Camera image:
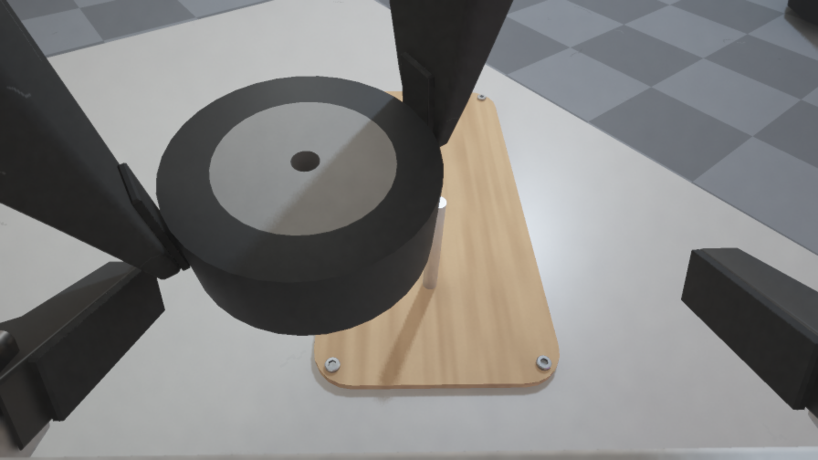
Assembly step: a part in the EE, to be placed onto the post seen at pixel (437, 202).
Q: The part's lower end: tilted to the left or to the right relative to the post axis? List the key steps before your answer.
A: Lower end at [316, 227]
10 mm back along its center line: [310, 194]
If it were straight, that would be at [309, 189]
The difference has a component of 1.8 px to the right
At about 5.69 px/mm, that's 1.8 / 5.69 = 0.3 mm
Its rear end leans asin(0.3 / 10) = 2° that way, so its lower end points to the left
=> Left

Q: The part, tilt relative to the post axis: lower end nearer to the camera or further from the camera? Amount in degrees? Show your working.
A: If it were straight, the part would be seen about 44° from end-on
It's seen about 37° from end-on
Its rear end leans 44 - 37 = 7° nearer to the camera, so its lower end points further from the camera
=> Further, 7°

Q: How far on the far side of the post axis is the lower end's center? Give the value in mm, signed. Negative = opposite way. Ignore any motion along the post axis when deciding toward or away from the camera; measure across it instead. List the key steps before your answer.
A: Lower end at [316, 227], post at [437, 202]
Gap along the axis ≈ 14.0 mm
Pushed straight on, it lands at [323, 271]
Its miss has a component of 67.5 px nearer to the camera
Scale that way ≈ 3.2 px/mm
Offset = 67.5 / 3.2 = 21.1 mm
=> -21.1

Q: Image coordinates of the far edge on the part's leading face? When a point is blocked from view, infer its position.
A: [323, 146]

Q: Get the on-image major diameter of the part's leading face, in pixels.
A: 241 px

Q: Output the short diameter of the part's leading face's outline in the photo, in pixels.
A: 190 px

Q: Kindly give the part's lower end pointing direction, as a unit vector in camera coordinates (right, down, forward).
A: [-0.06, 0.59, 0.80]

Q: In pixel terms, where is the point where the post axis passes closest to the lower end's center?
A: [442, 157]

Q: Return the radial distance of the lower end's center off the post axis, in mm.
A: 34.0 mm
